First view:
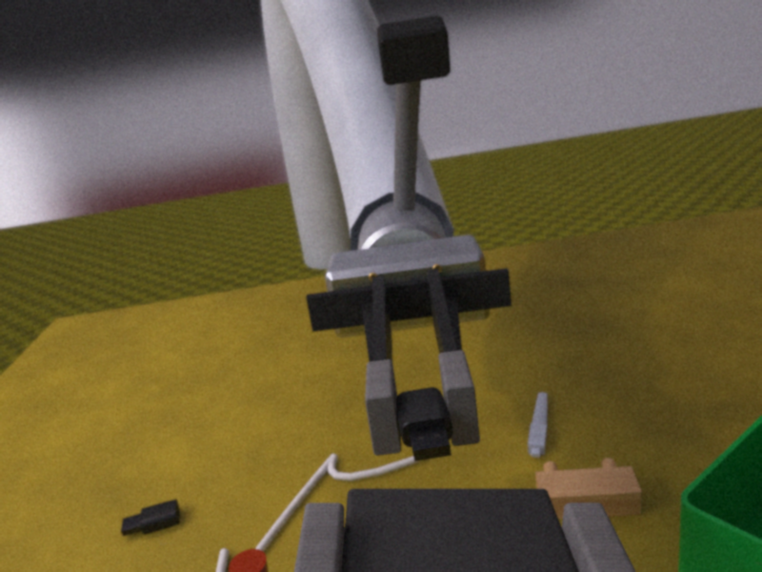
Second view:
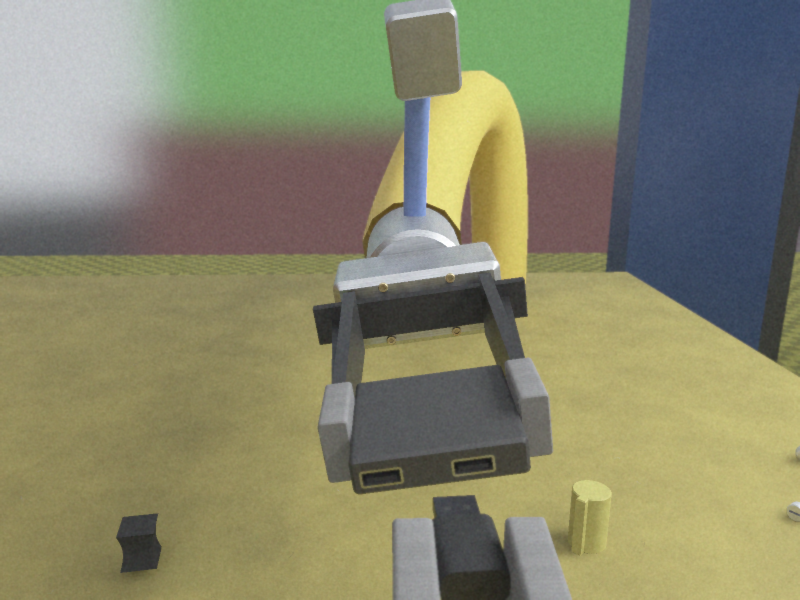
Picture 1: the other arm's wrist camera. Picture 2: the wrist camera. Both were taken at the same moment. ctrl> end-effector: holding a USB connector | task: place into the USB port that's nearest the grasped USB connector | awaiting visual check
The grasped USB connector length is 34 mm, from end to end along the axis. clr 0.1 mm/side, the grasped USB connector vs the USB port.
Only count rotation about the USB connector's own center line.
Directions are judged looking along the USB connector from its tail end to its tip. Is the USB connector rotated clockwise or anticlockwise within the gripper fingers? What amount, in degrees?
0°
